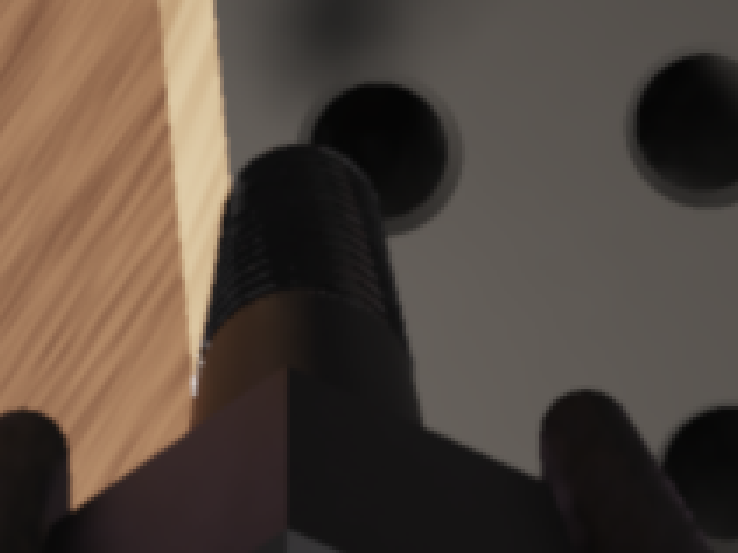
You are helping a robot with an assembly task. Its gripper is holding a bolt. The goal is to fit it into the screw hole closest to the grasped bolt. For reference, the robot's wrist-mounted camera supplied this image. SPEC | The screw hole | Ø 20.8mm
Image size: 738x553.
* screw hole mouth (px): (379, 154)
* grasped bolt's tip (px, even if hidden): (300, 217)
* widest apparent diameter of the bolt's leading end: 146 px
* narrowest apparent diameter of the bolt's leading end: 142 px
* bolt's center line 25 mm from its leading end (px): (302, 302)
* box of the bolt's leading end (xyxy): [227, 146, 373, 288]
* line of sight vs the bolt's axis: 19.9°
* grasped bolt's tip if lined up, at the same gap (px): (396, 215)
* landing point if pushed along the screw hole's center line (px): (298, 156)
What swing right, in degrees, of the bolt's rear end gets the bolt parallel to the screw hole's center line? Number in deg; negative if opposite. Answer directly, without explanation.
0.4
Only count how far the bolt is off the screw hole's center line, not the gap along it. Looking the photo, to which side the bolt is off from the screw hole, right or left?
Left
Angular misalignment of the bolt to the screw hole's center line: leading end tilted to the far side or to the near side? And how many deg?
2.3° to the near side
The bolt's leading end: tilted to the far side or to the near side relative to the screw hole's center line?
near side
